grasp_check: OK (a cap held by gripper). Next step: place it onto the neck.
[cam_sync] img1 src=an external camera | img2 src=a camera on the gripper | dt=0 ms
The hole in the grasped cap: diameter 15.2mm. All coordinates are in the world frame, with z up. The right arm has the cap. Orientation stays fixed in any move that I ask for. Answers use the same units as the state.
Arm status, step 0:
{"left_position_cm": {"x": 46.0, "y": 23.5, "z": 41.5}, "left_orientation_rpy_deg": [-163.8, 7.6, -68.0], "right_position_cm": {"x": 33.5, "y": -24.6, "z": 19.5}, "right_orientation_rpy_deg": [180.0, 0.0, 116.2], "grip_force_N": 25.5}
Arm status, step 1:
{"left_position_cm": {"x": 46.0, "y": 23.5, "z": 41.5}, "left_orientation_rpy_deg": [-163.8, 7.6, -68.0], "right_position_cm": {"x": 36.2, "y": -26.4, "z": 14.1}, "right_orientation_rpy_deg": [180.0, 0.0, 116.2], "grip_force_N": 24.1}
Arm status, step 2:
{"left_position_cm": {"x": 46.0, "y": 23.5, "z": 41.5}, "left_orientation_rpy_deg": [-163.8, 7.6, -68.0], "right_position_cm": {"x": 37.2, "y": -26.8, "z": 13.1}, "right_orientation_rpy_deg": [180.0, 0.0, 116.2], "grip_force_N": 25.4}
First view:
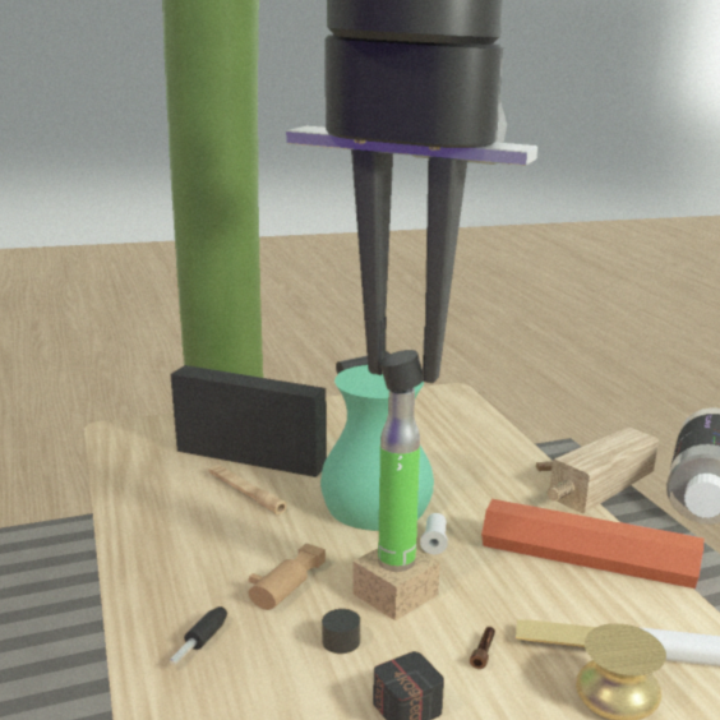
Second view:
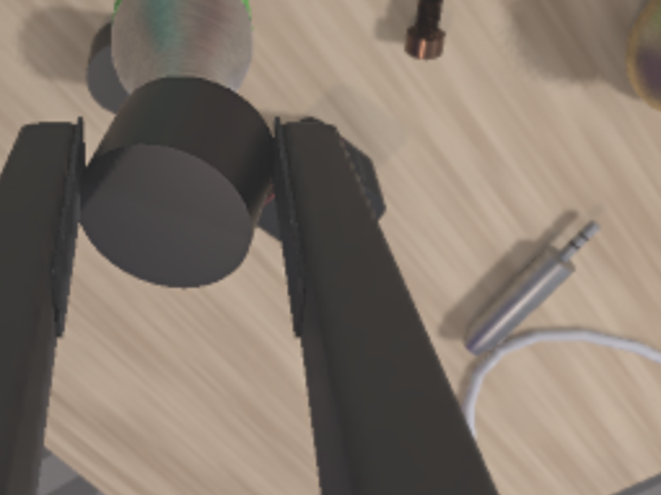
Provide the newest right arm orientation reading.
[180.0, 0.0, 116.2]
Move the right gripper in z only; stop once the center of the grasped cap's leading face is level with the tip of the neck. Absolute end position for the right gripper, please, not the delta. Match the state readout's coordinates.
{"x": 37.2, "y": -26.8, "z": 12.8}
